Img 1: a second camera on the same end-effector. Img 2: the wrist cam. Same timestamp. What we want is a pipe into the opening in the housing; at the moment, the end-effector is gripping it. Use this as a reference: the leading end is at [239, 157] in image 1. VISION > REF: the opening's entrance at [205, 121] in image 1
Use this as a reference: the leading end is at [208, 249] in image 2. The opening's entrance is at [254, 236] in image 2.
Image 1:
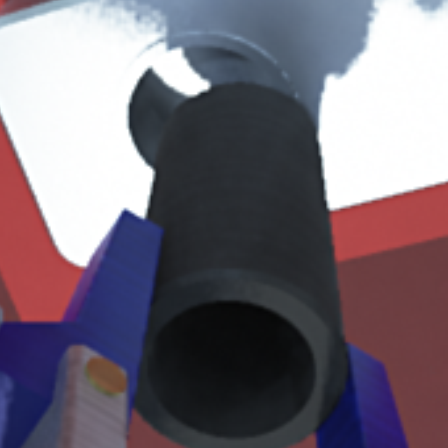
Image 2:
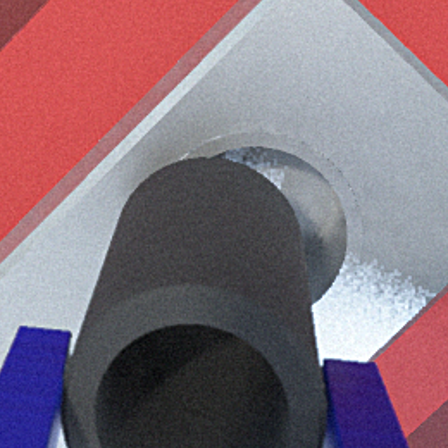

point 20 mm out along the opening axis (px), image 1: [195, 172]
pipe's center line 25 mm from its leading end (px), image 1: [236, 236]
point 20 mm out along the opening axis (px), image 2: [262, 282]
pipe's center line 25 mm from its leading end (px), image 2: [201, 310]
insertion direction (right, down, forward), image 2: [0.05, -0.12, 0.99]
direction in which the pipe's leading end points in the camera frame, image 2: [0.09, -0.11, 0.99]
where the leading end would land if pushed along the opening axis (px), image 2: [207, 235]
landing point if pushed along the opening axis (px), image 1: [241, 140]
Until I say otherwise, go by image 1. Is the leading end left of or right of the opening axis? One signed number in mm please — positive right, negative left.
7.3
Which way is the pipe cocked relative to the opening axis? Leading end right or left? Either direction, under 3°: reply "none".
none
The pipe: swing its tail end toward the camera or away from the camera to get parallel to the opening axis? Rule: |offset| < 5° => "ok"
ok
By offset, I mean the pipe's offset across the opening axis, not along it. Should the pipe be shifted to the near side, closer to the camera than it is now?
Yes
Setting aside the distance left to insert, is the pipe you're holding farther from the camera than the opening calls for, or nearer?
Farther
